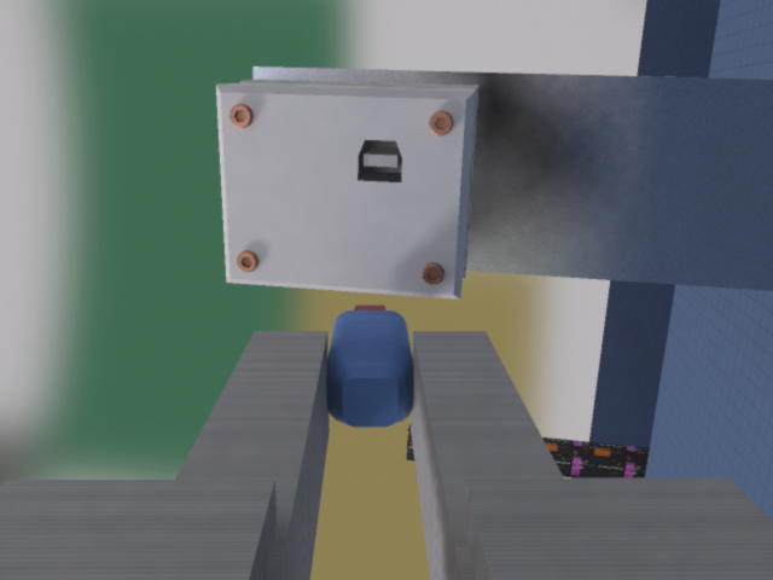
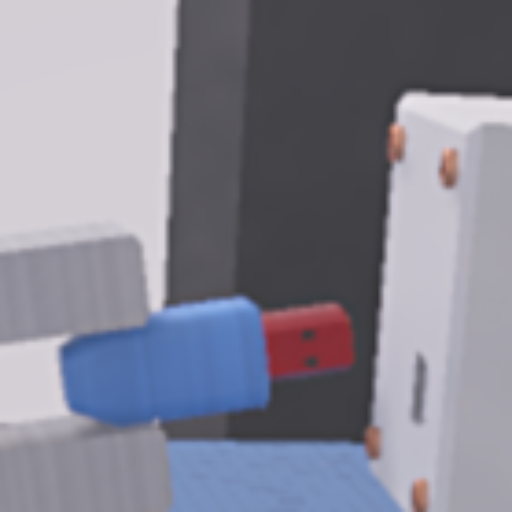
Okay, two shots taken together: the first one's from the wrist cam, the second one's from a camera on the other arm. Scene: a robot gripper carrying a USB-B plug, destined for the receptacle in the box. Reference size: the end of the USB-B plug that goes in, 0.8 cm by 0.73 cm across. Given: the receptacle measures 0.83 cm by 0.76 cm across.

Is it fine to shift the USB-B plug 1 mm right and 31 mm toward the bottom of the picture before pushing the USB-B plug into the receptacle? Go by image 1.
Not yet. That move goes the wrong way. Swing the USB-B plug's rear end 9° left and 4° toward the bottom of the picture, pivoting on its tip. Shift the USB-B plug 1 mm right and 31 mm toward the top of the picture. Then push it straight in.
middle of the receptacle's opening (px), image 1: (379, 161)
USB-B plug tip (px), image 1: (370, 322)
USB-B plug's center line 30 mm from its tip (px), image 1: (370, 381)
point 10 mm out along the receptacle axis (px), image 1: (371, 168)
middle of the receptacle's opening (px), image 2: (420, 391)
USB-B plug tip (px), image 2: (345, 338)
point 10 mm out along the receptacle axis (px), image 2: (337, 388)
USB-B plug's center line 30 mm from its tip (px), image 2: (122, 370)
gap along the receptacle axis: 3 mm
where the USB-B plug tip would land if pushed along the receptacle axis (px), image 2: (370, 339)
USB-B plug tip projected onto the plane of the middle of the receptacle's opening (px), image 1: (372, 316)
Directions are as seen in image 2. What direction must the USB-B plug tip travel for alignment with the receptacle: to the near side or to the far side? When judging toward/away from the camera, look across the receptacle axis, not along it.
near side
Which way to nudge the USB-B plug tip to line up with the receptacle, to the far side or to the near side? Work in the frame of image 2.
near side
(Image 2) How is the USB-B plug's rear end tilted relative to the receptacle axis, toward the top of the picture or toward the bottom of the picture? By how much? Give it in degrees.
down, 10°
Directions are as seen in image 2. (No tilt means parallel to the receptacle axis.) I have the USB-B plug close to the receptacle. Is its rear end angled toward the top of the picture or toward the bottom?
Bottom
